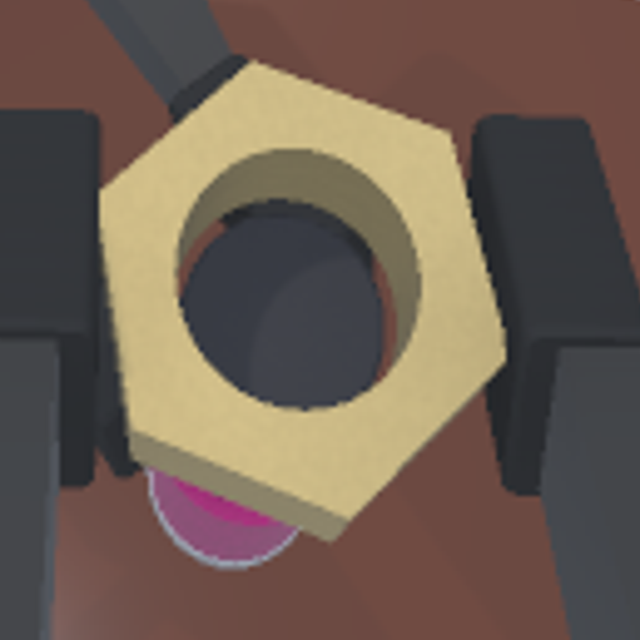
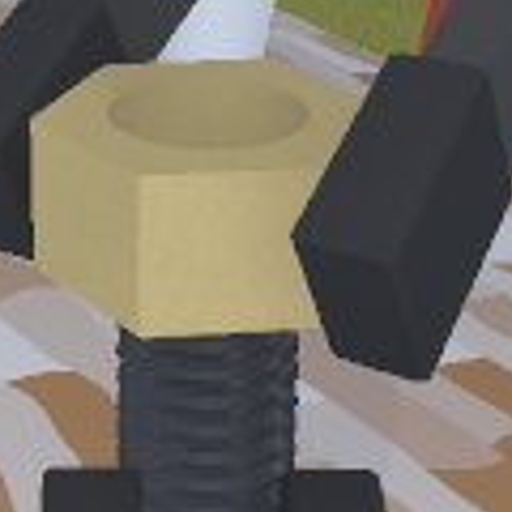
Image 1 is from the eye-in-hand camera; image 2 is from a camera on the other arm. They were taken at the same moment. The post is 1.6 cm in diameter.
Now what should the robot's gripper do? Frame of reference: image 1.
It's lined up and straight, so push it straight on.
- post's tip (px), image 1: [283, 320]
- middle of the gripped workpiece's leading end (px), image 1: [283, 316]
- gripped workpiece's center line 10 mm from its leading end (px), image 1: [293, 286]
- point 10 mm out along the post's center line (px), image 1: [293, 291]
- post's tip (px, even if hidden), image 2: [208, 266]
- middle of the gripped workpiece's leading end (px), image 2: [207, 261]
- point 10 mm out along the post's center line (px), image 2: [209, 157]
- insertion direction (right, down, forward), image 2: [0.01, 0.97, 0.23]
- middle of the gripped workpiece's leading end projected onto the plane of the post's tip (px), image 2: [207, 267]
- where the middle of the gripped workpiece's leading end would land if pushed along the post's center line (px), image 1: [283, 318]
